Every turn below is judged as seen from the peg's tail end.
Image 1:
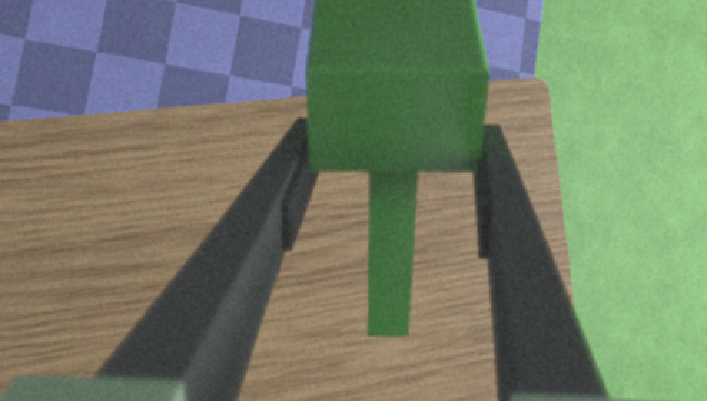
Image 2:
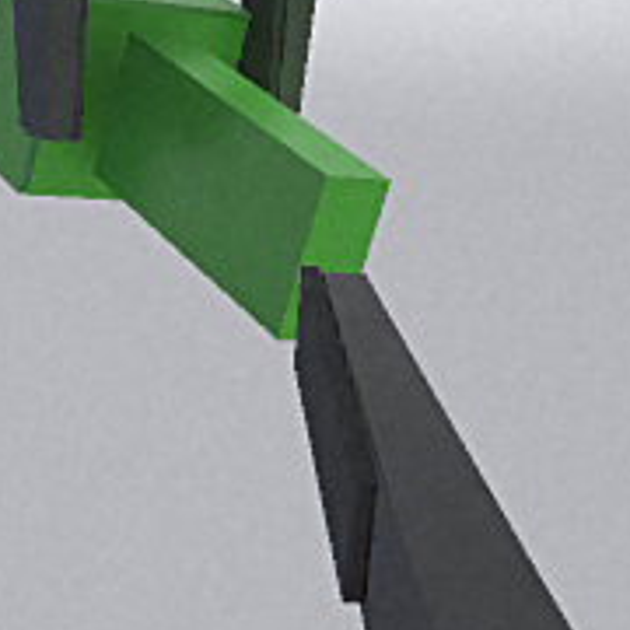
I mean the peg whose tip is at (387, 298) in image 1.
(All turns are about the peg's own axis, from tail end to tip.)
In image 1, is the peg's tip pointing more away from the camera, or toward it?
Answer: away
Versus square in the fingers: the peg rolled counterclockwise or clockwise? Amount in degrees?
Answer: 5 degrees counterclockwise
